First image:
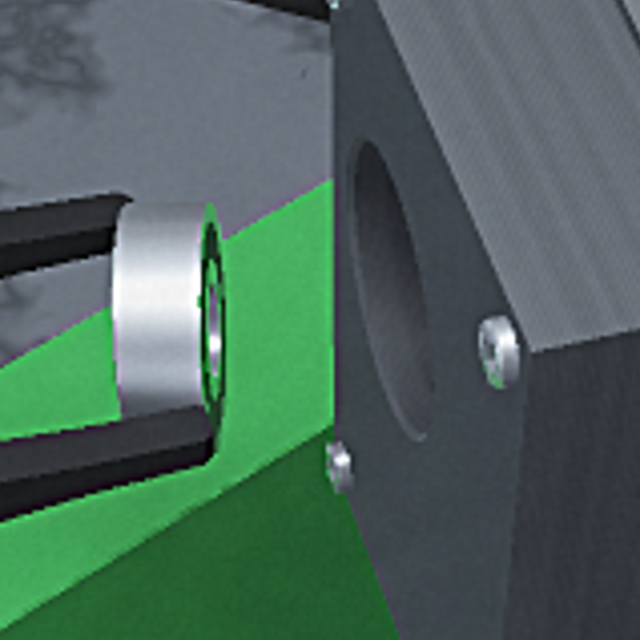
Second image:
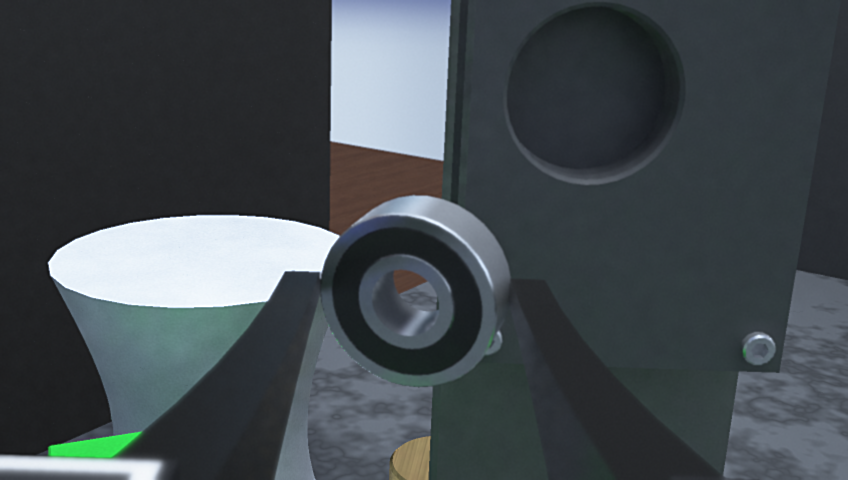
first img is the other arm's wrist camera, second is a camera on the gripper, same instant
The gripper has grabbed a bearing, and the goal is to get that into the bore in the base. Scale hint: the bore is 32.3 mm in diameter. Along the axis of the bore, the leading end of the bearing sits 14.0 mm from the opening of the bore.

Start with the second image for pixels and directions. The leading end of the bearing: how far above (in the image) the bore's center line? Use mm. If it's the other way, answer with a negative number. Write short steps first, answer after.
Leading end at [424, 280], bore at [594, 95]
Gap along the axis ≈ 14.0 mm
Pushed straight in, it lands at [424, 256]
Its miss has a component of 160.7 px down in the image
Scale that way ≈ 5.12 px/mm
Offset = 160.7 / 5.12 = 31.4 mm
So: -31.4
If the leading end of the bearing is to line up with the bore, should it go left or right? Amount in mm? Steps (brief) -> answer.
Leading end at [424, 280], bore at [594, 95]
Gap along the axis ≈ 14.0 mm
Pushed straight in, it lands at [424, 256]
Its miss has a component of 165.2 px left
Scale that way ≈ 5.24 px/mm
Offset = 165.2 / 5.24 = 31.5 mm
So: 31.5 mm right
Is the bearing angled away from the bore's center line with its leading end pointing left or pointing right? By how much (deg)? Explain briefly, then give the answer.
Leading end at [424, 280]
10 mm back along its center line: [406, 301]
If it were straight, that would be at [425, 300]
The difference has a component of 18.9 px left
At about 5.9 px/mm, that's 18.9 / 5.9 = 3.2 mm
Its tail end leans asin(3.2 / 10) = 19° that way, so its leading end points right
So: 19° right
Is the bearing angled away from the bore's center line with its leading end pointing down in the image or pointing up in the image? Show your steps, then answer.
Leading end at [424, 280]
10 mm back along its center line: [406, 301]
If it were straight, that would be at [425, 300]
The difference has a component of 2.3 px down in the image
At about 5.54 px/mm, that's 2.3 / 5.54 = 0.4 mm
Its tail end leans asin(0.4 / 10) = 2° that way, so its leading end points up in the image
So: up
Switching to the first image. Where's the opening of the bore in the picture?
[388, 291]
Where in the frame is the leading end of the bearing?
[213, 329]
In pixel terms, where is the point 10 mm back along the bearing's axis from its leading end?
[137, 329]
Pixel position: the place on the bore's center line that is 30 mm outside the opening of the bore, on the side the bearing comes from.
[129, 346]
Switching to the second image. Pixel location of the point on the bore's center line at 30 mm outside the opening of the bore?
[633, 120]
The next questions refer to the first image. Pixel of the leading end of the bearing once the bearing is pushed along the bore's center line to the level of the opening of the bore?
[317, 308]
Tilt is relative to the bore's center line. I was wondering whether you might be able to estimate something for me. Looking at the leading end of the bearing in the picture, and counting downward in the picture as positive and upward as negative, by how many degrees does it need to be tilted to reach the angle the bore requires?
-11°
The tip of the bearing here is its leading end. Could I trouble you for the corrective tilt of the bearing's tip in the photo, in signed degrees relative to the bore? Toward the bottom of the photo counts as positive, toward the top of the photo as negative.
-11°
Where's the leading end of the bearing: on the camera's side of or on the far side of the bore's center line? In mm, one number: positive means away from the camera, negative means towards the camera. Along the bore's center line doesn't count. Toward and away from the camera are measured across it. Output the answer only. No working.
44.5
